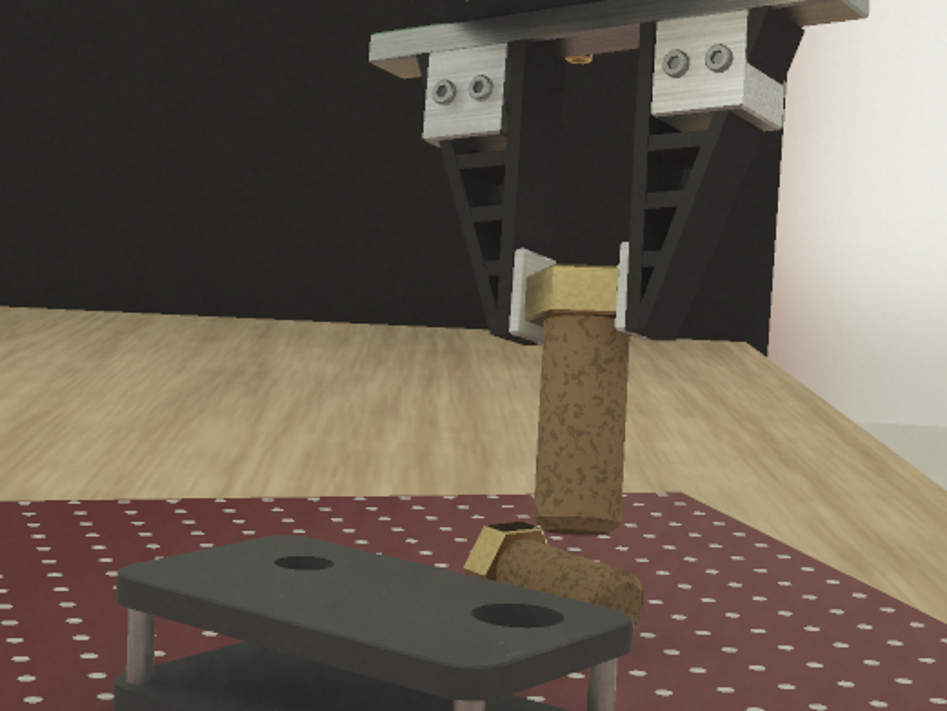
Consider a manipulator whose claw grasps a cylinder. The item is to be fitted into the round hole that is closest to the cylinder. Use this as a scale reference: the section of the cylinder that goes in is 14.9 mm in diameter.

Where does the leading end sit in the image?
(576, 532)

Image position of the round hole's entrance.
(517, 615)

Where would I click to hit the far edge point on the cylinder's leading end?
(575, 535)

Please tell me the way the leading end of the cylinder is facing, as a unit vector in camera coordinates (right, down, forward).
[-0.06, 0.98, -0.18]

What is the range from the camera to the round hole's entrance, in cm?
34.7 cm

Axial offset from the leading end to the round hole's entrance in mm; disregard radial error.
17.8 mm

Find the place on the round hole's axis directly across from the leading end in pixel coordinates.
(523, 516)

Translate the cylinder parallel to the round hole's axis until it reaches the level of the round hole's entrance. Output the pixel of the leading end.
(570, 634)

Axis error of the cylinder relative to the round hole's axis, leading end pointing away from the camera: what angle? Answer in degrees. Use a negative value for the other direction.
-17

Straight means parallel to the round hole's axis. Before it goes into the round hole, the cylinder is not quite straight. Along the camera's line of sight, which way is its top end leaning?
Away from the camera

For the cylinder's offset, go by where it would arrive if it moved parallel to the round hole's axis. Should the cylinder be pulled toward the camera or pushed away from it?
pushed

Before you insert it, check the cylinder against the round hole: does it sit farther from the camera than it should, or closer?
Closer

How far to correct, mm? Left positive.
9.3 mm

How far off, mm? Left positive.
-9.3 mm
